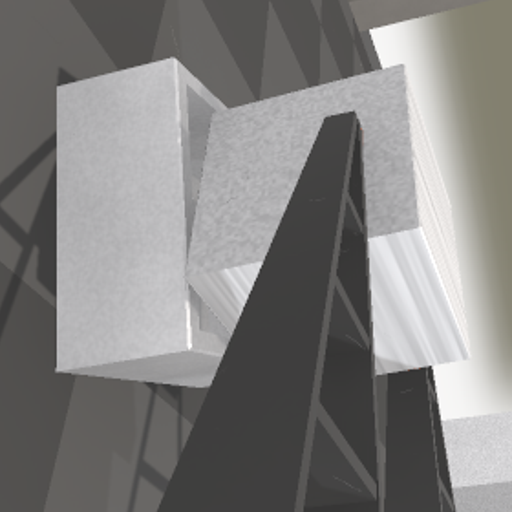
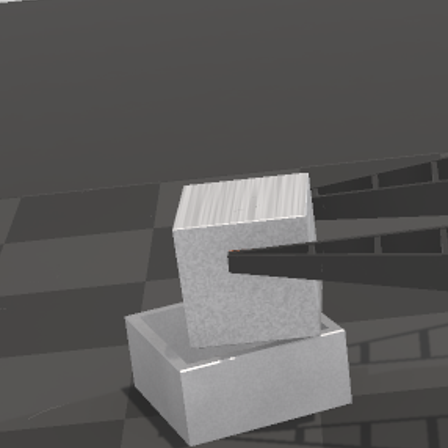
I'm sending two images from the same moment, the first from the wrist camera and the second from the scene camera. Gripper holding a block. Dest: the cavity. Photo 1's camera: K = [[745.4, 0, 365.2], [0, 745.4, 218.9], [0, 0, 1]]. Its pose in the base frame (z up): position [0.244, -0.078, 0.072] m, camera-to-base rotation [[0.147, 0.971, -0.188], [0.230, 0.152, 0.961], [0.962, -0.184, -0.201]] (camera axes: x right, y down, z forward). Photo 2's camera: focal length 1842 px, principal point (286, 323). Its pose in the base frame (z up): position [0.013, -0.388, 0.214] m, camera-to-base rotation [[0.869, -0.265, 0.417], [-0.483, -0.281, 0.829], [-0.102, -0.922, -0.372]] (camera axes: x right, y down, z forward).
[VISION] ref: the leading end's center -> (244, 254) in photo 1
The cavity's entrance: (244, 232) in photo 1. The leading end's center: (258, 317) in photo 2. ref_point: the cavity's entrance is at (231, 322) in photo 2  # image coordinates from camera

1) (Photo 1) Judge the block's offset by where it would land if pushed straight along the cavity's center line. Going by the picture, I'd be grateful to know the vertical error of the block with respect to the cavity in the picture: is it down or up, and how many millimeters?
Down, 4 mm

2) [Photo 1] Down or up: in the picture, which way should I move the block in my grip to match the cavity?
up

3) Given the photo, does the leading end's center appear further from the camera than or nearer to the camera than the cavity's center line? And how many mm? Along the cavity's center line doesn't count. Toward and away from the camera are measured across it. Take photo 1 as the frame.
8 mm nearer

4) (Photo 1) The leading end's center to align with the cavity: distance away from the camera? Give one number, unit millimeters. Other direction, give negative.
8

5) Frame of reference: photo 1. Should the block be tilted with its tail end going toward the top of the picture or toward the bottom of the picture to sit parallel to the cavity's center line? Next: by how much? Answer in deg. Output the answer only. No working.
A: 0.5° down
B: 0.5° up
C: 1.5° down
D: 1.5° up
C

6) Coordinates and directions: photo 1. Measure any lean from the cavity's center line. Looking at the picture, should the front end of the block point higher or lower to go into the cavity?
higher

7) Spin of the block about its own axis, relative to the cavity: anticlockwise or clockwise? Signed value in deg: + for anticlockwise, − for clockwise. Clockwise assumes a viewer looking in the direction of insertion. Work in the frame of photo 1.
-24.5

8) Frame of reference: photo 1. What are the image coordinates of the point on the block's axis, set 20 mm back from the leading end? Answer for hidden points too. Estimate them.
(352, 230)

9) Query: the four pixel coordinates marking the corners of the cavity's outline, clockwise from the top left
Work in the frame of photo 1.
(186, 83), (275, 165), (292, 355), (199, 330)

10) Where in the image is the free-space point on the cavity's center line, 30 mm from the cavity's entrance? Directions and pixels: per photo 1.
(401, 201)

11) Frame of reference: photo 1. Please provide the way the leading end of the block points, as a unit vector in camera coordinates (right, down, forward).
[-0.96, 0.21, 0.20]

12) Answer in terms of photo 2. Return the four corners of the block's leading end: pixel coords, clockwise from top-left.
(200, 299), (322, 286), (320, 336), (190, 349)

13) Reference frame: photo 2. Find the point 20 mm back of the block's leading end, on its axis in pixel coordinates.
(249, 250)

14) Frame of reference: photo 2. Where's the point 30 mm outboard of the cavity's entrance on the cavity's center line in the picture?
(219, 221)

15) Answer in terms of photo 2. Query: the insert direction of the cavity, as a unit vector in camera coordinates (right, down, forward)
[0.10, 0.92, 0.37]

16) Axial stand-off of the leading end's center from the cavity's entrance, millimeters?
2 mm

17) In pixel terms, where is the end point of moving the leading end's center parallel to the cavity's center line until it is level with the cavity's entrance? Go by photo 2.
(259, 324)

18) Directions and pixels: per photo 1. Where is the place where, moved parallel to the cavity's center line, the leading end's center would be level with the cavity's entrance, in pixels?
(233, 256)

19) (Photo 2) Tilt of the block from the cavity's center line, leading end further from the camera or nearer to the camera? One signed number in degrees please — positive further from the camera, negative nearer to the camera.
0.9

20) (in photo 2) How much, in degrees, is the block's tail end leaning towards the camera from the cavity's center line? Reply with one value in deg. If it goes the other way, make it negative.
0.9

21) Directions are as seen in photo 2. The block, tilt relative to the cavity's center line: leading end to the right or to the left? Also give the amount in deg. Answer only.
1.2° right

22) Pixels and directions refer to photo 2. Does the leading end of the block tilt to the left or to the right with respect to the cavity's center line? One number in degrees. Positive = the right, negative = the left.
1.2
